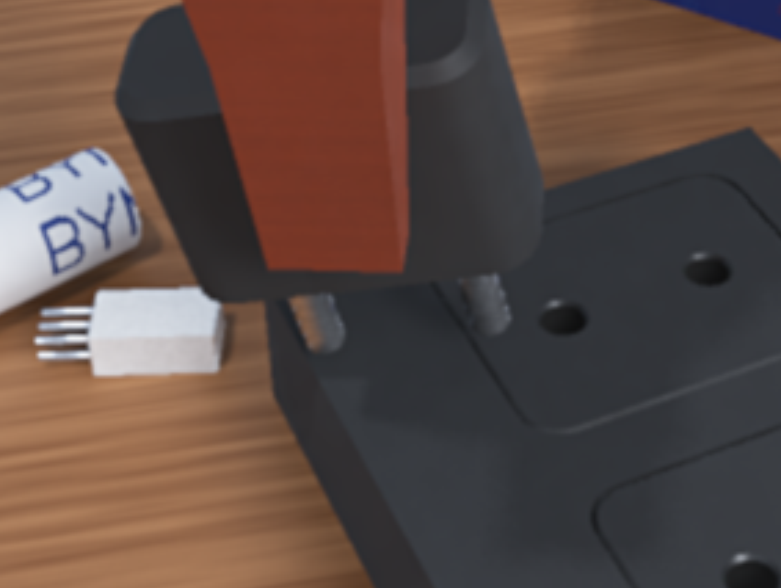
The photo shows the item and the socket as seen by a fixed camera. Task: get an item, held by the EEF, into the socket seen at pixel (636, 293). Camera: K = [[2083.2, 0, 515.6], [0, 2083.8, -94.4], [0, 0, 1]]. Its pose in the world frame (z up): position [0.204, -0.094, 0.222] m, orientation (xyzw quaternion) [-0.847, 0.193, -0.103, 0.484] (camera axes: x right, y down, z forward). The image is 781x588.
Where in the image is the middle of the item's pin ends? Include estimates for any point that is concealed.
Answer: [409, 332]
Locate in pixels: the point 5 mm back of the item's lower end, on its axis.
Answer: [398, 303]
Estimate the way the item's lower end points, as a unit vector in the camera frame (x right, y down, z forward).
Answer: [0.21, 0.77, 0.60]
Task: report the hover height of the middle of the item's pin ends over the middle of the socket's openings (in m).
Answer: 0.0024
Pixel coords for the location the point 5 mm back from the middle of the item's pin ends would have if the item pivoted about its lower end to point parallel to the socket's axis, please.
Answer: [407, 298]
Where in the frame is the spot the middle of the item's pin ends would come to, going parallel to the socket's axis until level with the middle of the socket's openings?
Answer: [410, 348]
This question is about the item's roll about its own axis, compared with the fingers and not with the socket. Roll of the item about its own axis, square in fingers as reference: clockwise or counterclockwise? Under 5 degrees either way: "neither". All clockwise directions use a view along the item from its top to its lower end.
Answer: neither
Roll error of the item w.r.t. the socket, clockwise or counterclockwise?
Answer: clockwise
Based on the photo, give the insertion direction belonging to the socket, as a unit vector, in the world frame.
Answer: [0.00, 0.00, -1.00]
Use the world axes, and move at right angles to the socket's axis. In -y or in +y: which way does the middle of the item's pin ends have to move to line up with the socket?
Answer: -y
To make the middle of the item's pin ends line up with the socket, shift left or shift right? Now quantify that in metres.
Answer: 0.0260 m right
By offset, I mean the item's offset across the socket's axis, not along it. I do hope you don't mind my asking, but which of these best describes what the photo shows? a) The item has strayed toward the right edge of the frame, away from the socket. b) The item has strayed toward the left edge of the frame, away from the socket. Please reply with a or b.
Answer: b
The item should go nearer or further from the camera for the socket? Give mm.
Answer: Further, 8.7 mm.
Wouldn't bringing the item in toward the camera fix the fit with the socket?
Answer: No
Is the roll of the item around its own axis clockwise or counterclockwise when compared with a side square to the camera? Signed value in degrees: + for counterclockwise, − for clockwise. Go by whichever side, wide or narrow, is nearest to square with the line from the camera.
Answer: -20
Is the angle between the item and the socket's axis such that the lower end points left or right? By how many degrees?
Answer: 11 degrees right
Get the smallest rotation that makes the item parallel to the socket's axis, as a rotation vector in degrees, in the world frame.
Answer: [-2, 14, 0]
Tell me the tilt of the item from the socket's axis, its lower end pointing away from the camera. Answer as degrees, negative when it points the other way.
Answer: +7
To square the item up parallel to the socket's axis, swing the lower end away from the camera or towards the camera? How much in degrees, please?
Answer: 7 degrees towards
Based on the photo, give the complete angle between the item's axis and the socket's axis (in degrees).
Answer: 14
